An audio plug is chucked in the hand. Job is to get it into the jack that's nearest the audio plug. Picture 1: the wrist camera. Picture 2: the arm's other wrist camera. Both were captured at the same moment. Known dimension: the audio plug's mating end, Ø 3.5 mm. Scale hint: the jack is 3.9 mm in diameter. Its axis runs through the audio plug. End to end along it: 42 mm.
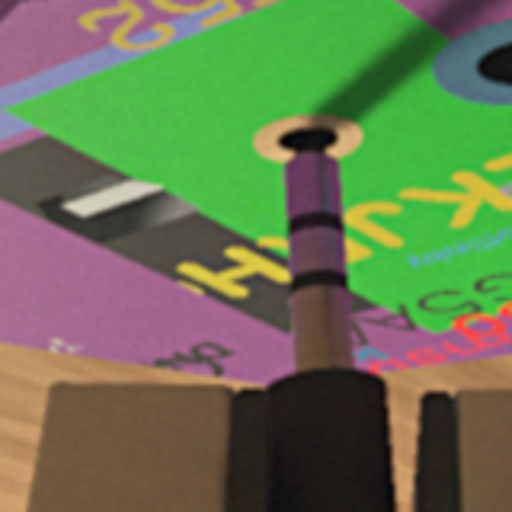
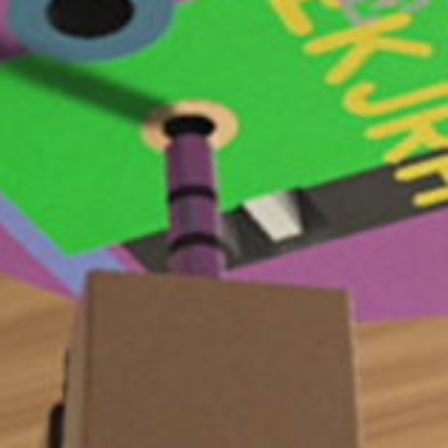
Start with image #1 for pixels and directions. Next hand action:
It's lined up and straight, so guide it straight in.
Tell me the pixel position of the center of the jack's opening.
[308, 139]
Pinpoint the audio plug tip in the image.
[311, 157]
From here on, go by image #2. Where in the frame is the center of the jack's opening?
[188, 127]
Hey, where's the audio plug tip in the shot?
[187, 143]
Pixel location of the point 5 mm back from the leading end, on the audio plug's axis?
[192, 208]
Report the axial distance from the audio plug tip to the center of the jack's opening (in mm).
1.3
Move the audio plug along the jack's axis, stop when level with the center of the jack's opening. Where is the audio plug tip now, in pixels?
[186, 126]
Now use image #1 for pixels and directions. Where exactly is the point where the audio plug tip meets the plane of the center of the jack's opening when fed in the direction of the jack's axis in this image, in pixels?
[309, 137]
